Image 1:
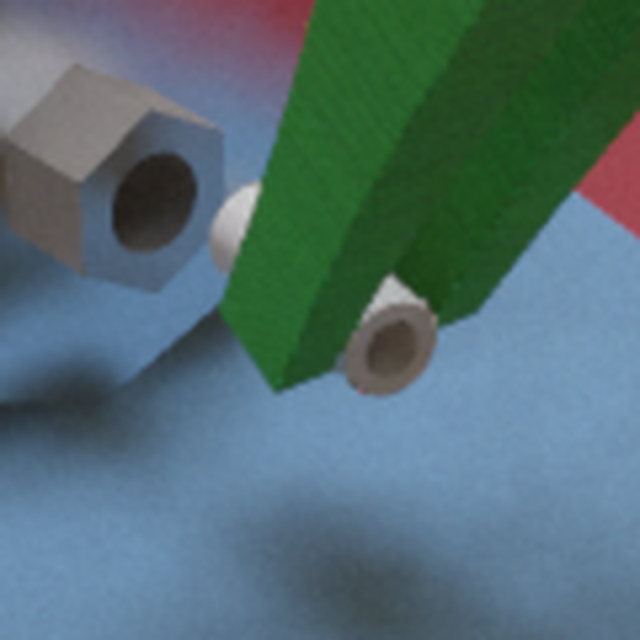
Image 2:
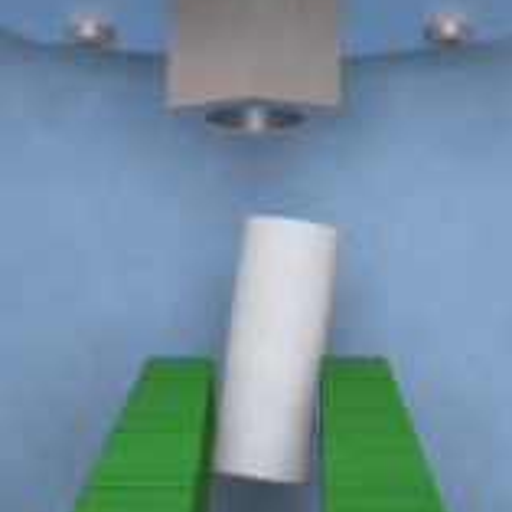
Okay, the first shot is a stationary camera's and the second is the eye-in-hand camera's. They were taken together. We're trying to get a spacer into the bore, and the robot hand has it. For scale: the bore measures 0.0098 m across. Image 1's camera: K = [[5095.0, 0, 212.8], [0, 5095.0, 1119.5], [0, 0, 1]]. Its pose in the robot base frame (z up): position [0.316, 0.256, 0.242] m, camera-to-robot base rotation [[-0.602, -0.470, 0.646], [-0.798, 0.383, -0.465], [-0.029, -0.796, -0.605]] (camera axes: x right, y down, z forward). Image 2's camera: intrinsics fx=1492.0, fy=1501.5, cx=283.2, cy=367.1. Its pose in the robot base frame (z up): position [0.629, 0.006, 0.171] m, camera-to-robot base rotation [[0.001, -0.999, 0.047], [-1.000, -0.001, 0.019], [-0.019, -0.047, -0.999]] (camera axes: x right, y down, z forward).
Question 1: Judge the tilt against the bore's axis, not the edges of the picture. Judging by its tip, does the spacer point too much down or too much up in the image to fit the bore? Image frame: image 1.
up
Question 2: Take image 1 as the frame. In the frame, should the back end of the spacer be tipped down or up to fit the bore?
up
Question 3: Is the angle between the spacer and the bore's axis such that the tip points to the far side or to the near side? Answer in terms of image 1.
Far side
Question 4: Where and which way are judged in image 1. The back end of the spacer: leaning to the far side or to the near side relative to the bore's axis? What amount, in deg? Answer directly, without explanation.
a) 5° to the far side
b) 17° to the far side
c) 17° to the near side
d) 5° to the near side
d
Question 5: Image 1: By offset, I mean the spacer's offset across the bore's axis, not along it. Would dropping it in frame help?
Yes
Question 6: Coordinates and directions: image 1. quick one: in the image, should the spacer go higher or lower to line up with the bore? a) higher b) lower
b
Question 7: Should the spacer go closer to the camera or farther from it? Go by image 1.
Closer
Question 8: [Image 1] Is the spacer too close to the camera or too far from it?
Too far
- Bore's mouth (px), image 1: (154, 203)
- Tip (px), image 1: (255, 231)
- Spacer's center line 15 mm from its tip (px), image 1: (338, 303)
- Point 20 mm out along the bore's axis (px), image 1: (287, 282)
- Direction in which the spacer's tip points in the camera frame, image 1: [-0.48, -0.54, 0.69]
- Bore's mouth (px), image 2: (255, 118)
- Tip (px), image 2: (292, 225)
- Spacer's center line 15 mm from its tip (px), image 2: (270, 379)
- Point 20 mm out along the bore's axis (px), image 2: (254, 324)
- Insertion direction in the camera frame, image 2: [0.00, -1.00, 0.05]
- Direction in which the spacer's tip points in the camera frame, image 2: [0.14, -0.99, 0.02]
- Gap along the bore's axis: 10.4 mm
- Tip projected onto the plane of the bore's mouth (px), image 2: (292, 118)
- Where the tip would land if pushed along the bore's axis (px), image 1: (186, 191)
